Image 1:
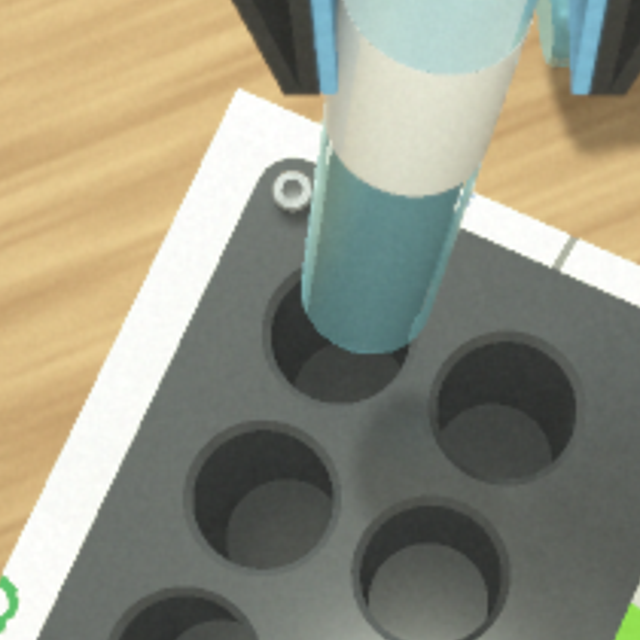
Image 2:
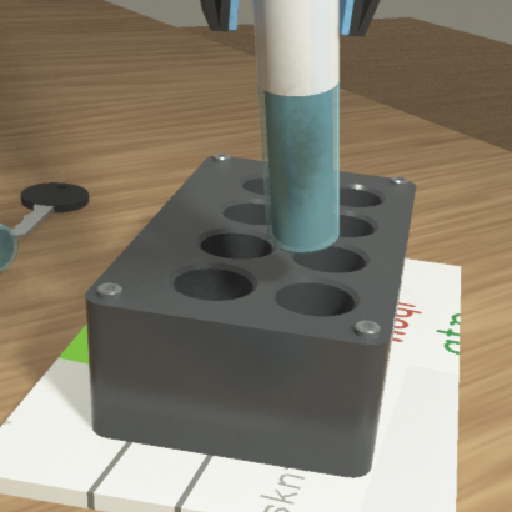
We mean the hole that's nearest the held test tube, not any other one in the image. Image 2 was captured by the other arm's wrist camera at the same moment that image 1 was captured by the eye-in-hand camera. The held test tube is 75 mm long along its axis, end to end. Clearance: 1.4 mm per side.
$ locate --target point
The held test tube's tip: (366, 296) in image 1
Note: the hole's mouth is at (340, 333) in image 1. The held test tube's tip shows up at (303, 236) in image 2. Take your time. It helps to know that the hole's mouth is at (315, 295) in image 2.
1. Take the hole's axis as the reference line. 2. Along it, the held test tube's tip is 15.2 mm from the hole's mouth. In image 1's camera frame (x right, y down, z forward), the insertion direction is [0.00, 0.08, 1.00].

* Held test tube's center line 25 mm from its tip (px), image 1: (392, 185)
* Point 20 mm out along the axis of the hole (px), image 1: (330, 279)
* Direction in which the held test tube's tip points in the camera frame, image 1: [-0.15, 0.21, 0.97]
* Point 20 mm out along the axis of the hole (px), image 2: (323, 216)
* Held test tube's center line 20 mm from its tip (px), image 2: (300, 156)
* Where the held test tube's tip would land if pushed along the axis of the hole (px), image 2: (298, 296)
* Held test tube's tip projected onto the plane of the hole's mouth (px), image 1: (370, 335)
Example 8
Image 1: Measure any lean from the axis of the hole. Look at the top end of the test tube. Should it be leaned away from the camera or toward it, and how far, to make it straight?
Toward the camera, 6 degrees
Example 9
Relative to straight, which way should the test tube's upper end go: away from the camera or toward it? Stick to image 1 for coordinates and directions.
Its upper end should go toward the camera.
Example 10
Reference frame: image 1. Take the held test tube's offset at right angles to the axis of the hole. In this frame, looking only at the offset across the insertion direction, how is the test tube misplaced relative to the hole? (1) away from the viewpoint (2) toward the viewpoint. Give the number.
2
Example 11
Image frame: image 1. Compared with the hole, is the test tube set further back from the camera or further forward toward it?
Further forward
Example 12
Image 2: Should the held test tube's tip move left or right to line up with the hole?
Right
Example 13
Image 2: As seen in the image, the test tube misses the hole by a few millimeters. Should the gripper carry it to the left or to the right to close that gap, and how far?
To the right, 4 mm
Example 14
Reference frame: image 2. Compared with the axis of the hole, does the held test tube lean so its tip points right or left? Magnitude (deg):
6 degrees right
